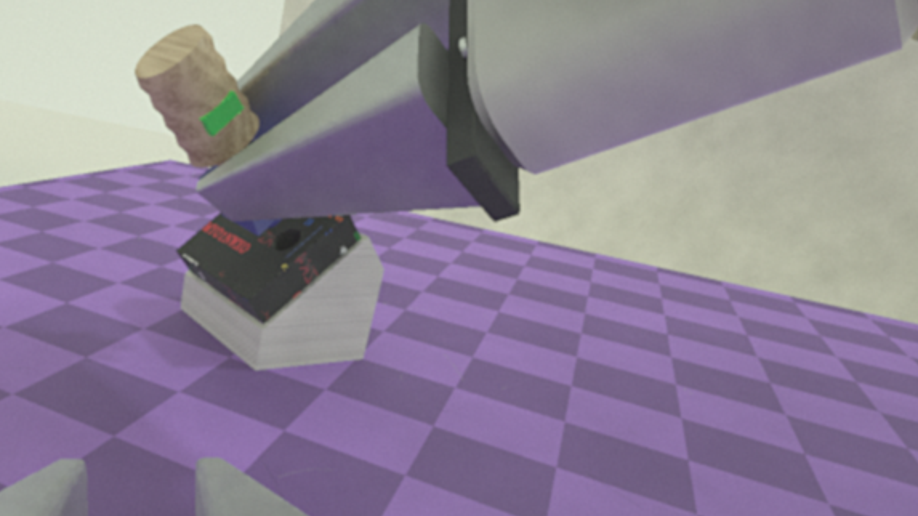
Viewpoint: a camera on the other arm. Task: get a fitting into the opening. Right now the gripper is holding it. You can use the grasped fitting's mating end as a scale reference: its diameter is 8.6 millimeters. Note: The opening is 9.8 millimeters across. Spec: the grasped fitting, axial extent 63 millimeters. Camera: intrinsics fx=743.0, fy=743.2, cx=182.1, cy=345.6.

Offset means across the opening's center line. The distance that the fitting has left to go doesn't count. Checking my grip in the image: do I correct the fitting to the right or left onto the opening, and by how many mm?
Right, 1 mm

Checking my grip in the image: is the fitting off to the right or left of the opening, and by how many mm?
Left, 1 mm

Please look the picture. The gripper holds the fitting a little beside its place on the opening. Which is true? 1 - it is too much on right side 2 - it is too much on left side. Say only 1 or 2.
2

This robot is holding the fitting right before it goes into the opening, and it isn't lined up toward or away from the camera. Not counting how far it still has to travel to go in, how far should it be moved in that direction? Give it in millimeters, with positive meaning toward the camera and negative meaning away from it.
+2 mm

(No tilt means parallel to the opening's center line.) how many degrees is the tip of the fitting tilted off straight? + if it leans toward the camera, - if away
-2°

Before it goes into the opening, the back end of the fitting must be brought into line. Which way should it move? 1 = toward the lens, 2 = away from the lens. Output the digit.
2
